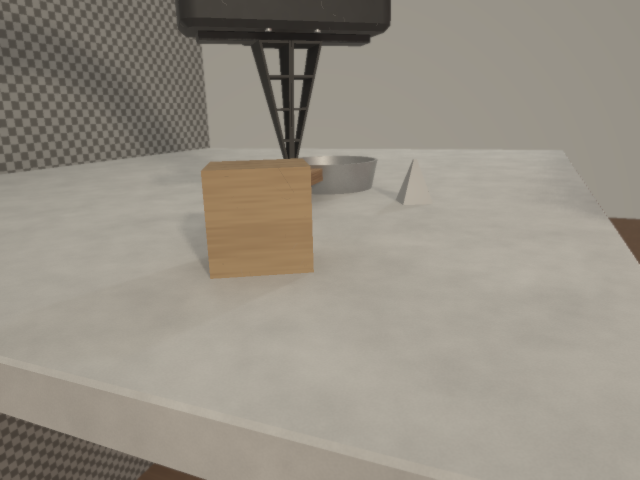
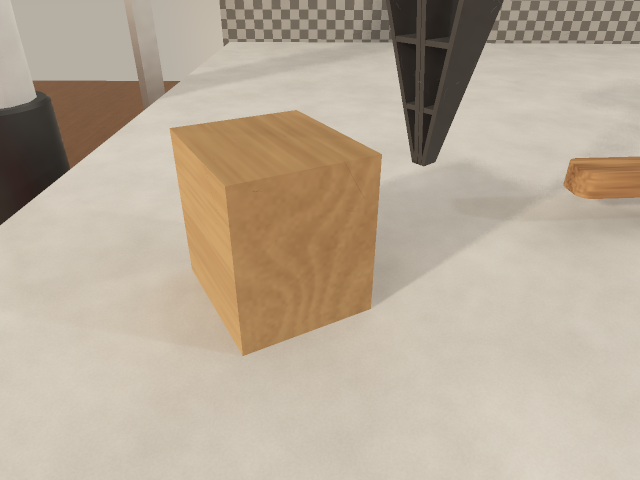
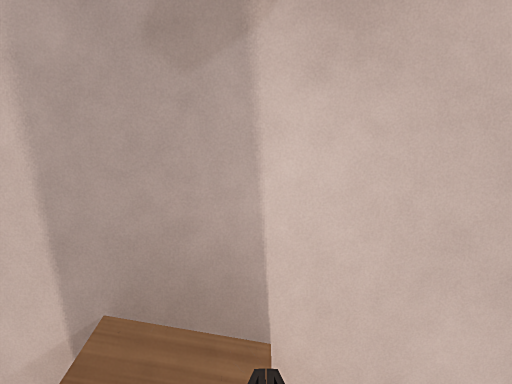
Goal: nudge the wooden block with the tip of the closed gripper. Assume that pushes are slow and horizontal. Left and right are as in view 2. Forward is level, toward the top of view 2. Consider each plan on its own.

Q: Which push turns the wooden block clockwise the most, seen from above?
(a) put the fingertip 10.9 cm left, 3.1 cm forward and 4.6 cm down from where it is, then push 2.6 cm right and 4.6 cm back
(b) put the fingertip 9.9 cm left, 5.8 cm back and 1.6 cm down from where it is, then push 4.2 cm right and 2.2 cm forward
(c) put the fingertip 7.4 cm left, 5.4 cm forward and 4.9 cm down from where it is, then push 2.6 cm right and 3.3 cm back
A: (c)
